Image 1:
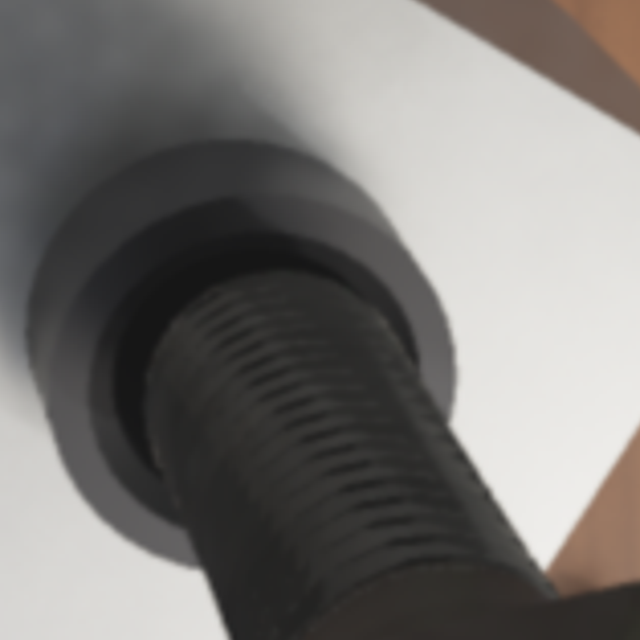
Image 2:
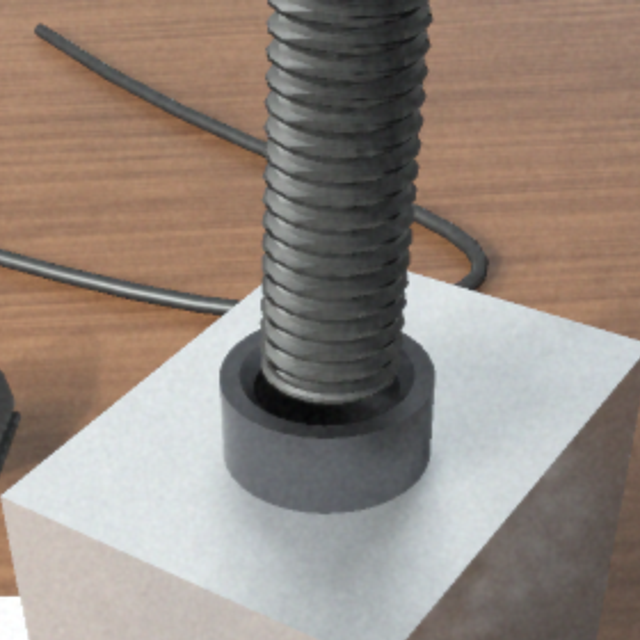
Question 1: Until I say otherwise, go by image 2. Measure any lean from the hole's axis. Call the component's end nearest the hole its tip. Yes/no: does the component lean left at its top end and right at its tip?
no
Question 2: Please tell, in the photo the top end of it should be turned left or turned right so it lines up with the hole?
left
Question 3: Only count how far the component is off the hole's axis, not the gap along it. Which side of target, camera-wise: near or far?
Near.
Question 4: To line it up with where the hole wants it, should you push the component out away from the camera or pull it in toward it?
Push out
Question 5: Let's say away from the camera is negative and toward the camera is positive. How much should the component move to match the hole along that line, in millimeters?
-1 mm
